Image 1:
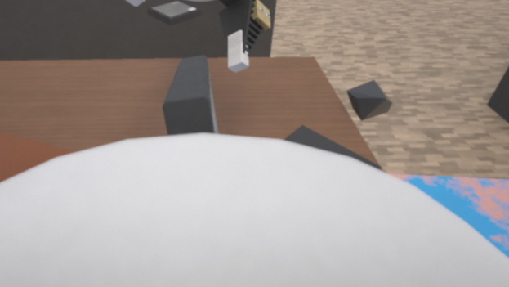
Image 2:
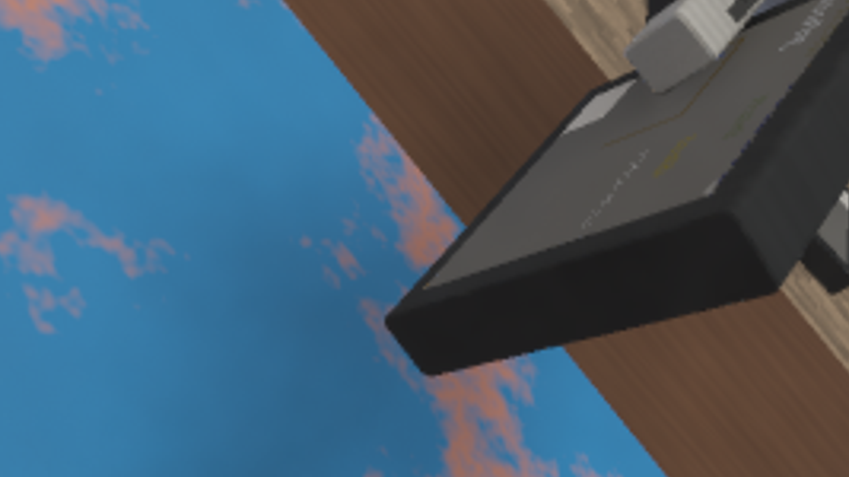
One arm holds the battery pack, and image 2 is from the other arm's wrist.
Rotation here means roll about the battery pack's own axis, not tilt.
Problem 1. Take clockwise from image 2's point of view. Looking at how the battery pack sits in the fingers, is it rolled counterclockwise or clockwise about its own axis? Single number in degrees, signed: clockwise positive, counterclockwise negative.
8.7
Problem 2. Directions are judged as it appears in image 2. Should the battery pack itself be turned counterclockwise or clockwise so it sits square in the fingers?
counterclockwise
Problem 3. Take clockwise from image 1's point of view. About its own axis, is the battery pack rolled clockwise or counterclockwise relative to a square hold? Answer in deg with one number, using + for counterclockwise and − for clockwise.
8.7
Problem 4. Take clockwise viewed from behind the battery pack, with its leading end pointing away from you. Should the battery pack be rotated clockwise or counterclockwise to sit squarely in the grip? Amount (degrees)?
8.7° clockwise
